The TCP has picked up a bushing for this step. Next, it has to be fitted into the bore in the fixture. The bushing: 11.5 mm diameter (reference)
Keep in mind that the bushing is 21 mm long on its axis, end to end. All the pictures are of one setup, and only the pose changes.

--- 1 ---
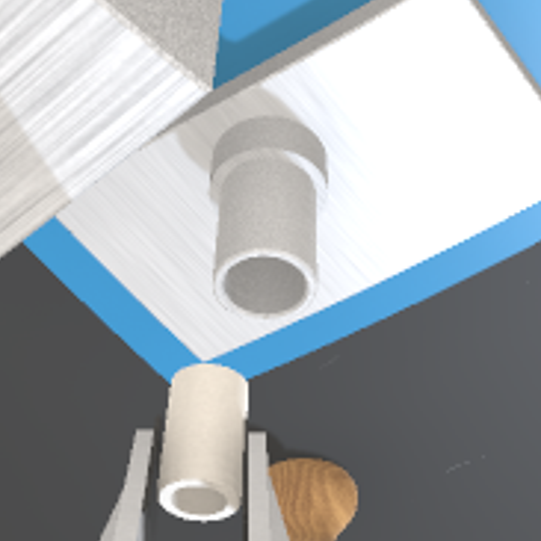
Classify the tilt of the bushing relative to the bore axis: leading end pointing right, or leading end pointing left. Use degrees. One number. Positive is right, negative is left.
1
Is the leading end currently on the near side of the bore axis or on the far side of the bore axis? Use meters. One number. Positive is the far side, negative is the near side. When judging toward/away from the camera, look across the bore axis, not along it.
0.0084
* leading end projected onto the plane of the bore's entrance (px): (215, 322)

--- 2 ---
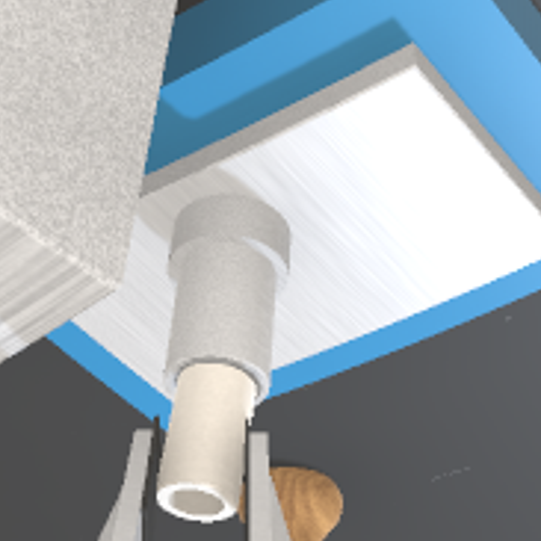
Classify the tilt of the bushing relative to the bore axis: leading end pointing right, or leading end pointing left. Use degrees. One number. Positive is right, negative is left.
3
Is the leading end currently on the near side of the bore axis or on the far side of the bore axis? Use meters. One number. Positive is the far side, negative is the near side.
-0.0038
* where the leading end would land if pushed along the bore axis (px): (218, 371)

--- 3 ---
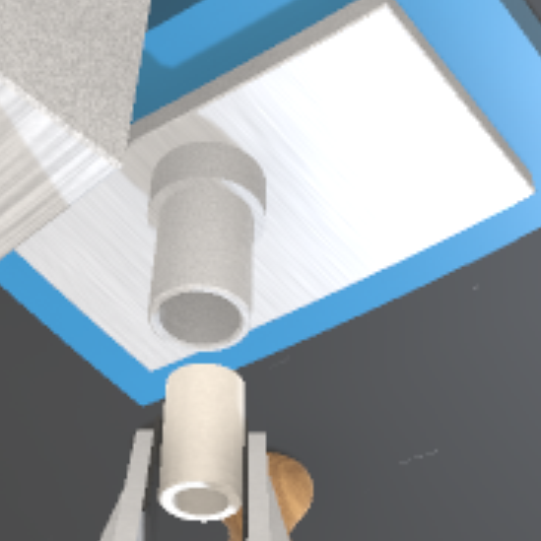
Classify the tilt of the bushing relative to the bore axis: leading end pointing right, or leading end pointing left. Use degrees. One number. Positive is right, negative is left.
-1
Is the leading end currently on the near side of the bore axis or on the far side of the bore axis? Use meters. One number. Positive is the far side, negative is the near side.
0.0019
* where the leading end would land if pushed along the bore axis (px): (208, 329)

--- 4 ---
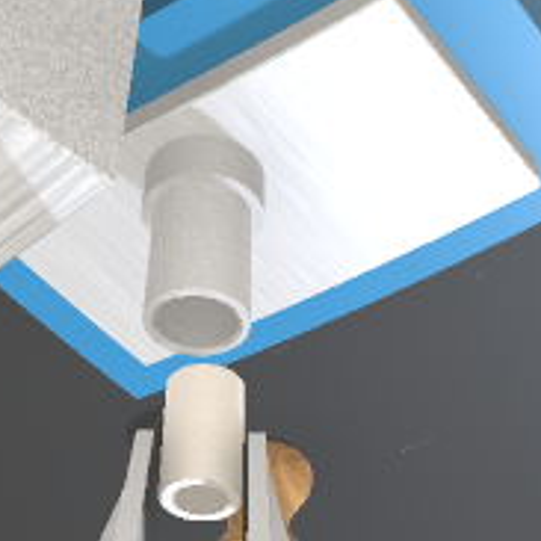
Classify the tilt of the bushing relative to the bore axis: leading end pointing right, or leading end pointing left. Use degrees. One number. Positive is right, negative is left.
0
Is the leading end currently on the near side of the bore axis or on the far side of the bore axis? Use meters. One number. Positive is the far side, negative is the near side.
0.0075
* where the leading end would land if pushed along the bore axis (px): (206, 356)

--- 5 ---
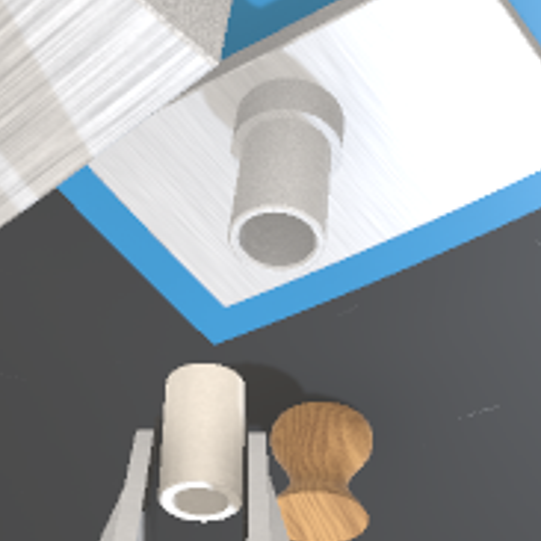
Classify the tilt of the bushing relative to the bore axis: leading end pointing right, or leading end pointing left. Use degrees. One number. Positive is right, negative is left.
-5
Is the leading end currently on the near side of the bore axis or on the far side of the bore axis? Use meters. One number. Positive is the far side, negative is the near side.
0.0043
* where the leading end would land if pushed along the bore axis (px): (226, 253)

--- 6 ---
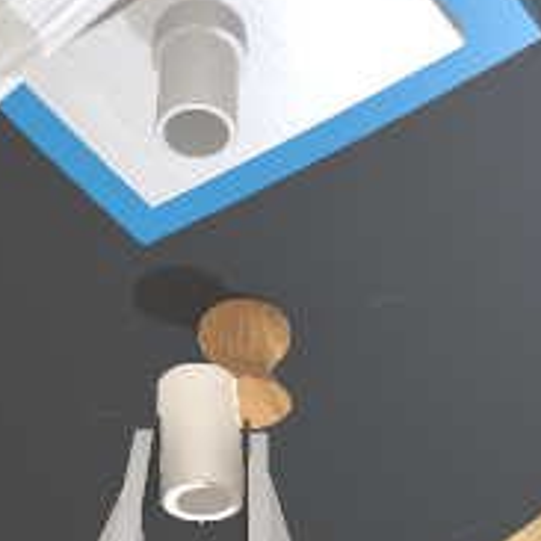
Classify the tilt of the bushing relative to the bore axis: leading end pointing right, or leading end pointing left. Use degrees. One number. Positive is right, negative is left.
-3
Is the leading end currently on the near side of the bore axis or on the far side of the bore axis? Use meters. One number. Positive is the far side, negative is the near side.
-0.0083
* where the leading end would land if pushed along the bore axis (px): (205, 103)

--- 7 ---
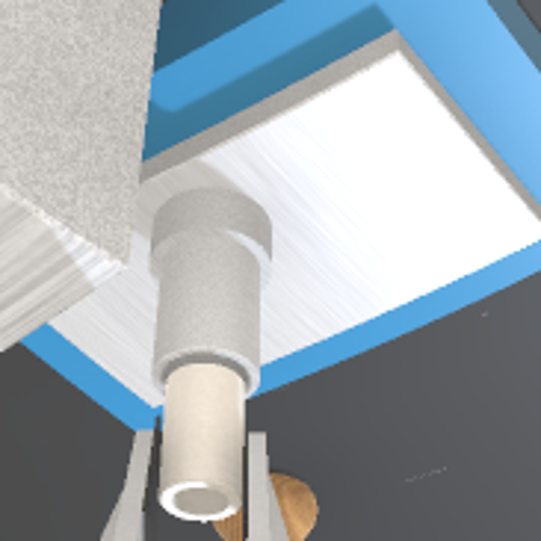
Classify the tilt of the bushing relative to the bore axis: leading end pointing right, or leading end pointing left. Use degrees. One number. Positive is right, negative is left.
0
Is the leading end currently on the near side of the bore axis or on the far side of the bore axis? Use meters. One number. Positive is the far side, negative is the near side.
0.0000
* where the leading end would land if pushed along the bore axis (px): (205, 380)

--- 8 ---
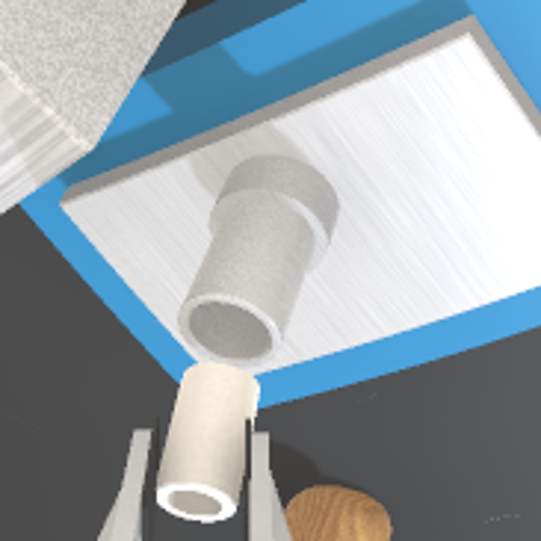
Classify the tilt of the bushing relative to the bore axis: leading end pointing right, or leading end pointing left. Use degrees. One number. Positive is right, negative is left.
-7
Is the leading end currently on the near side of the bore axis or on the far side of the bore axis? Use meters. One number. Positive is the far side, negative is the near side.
0.0037
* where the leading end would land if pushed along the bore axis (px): (233, 352)
